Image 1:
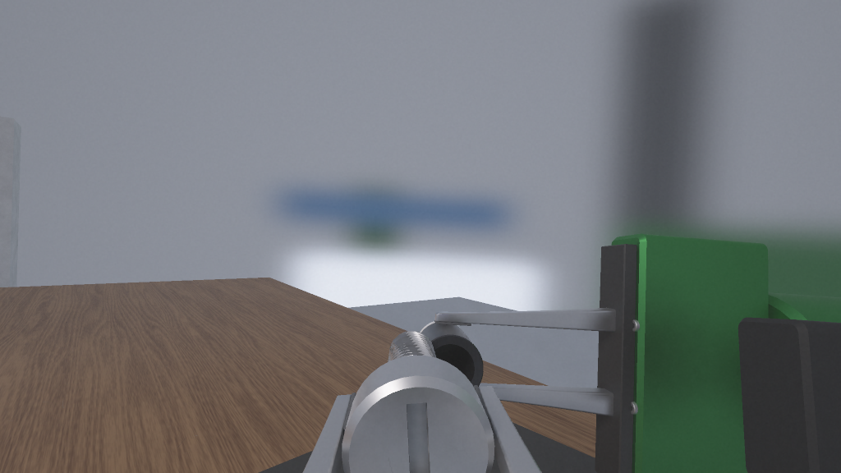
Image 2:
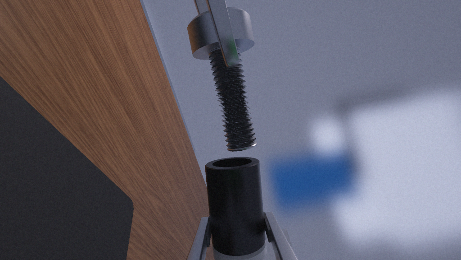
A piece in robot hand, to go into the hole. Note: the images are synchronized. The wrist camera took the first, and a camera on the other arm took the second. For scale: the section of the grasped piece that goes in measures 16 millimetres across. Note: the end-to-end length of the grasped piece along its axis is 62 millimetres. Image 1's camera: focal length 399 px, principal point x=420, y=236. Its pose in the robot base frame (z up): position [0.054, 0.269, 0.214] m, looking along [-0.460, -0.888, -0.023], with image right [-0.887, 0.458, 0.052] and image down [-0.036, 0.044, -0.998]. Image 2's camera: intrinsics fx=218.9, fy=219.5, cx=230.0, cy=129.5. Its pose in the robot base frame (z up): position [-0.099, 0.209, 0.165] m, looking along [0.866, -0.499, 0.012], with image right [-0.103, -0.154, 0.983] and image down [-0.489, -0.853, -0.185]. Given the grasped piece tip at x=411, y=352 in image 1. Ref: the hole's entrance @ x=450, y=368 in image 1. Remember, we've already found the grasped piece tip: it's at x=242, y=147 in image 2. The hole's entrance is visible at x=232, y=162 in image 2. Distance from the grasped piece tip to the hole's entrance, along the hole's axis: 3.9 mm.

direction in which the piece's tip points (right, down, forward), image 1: [-0.05, -0.03, 1.00]
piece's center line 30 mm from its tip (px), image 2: x=231, y=88
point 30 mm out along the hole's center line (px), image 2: x=226, y=93
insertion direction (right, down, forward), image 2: [0.09, 0.99, 0.06]
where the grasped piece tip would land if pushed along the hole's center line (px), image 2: x=243, y=155
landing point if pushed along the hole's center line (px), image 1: x=411, y=349
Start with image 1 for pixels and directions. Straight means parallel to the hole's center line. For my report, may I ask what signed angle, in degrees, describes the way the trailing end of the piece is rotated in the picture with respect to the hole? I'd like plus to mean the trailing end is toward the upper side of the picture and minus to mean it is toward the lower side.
-6.2°
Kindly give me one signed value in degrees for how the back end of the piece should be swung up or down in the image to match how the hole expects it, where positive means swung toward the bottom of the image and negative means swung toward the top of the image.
-6.2°
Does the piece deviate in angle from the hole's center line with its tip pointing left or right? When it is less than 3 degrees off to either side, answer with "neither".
neither
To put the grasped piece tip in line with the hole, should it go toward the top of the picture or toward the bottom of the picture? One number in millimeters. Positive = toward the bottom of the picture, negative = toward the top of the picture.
+7
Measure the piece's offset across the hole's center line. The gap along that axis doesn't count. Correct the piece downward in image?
Yes
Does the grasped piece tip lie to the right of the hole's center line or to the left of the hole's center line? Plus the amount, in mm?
left, 14 mm
